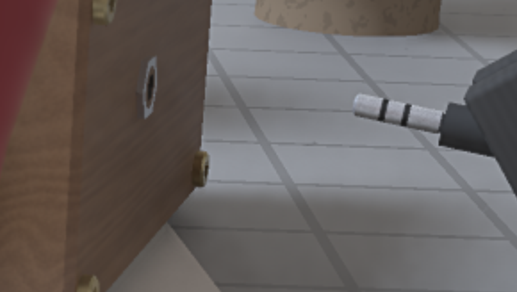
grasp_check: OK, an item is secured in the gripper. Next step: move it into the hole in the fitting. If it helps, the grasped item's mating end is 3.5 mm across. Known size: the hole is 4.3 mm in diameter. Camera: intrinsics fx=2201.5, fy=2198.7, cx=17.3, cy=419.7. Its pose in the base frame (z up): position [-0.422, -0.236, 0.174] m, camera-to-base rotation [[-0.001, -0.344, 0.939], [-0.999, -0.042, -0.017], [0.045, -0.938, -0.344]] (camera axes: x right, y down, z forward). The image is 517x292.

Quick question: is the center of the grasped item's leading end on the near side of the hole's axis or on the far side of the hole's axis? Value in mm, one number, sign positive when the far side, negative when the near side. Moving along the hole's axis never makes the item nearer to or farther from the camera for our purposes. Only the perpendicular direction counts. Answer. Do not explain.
+2.1

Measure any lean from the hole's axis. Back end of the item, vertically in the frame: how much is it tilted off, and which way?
7°, down

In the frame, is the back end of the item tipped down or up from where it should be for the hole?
down

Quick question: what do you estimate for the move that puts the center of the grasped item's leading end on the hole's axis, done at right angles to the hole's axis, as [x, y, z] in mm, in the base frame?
[-2.0, 0.6, -0.1]

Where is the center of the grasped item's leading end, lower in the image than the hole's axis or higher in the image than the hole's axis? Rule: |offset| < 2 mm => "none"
none

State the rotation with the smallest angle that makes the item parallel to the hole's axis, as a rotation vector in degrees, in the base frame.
[-7, 2, 0]
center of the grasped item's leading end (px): (354, 104)
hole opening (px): (150, 87)
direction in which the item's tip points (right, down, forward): [-0.95, -0.24, 0.19]
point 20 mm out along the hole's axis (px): (276, 99)
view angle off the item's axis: 85°
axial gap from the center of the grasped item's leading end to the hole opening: 31.7 mm
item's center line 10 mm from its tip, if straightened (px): (419, 110)
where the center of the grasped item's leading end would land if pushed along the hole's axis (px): (153, 84)
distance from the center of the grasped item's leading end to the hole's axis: 2.1 mm
